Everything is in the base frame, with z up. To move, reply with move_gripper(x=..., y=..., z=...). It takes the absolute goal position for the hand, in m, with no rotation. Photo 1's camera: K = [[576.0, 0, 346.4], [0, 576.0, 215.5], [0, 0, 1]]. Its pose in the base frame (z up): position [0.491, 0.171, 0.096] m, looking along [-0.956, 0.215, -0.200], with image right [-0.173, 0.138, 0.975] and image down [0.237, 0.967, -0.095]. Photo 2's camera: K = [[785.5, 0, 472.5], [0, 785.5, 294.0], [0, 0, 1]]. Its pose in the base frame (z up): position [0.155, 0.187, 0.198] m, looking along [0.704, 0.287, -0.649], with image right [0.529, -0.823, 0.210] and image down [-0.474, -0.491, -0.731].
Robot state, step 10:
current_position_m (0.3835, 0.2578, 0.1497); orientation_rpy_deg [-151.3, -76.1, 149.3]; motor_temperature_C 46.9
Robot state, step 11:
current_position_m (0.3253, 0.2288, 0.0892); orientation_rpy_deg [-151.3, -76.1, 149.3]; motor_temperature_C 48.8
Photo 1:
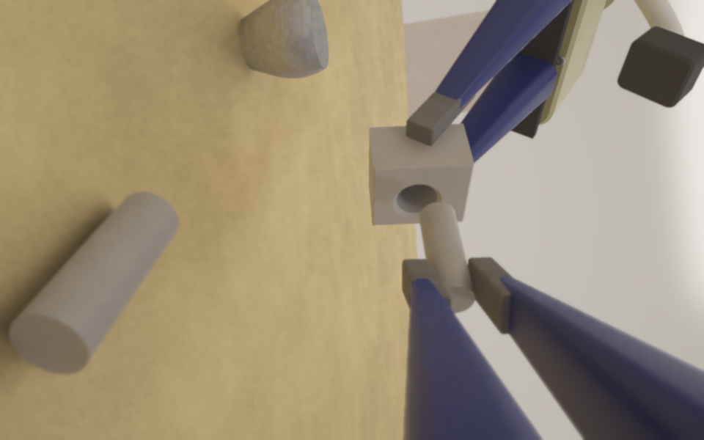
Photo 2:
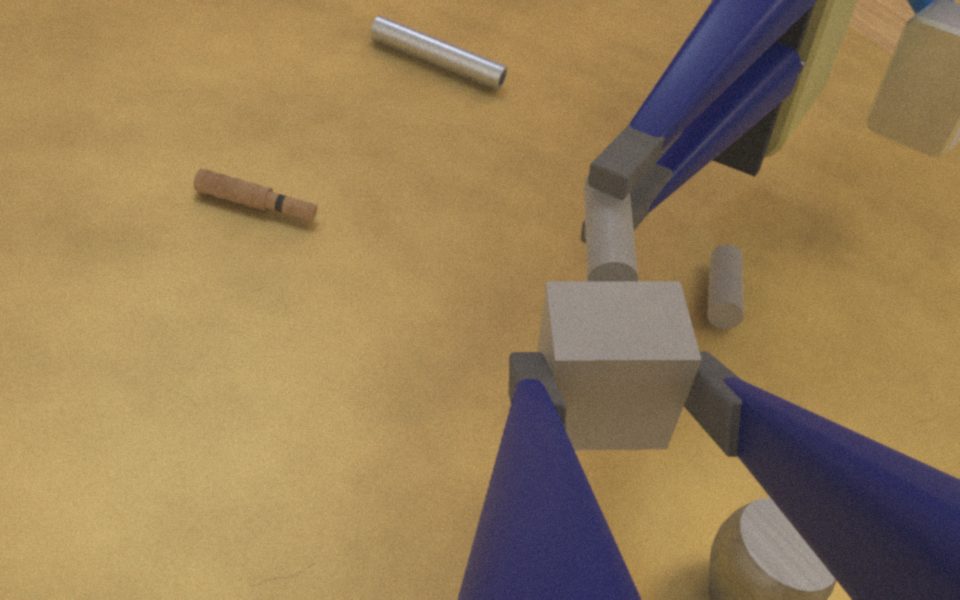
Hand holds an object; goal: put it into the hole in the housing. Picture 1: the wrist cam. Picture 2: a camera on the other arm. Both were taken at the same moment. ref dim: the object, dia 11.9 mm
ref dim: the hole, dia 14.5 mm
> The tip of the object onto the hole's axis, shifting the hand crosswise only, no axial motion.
move_gripper(x=0.3229, y=0.2331, z=0.0836)
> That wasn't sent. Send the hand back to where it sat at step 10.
move_gripper(x=0.3835, y=0.2578, z=0.1497)
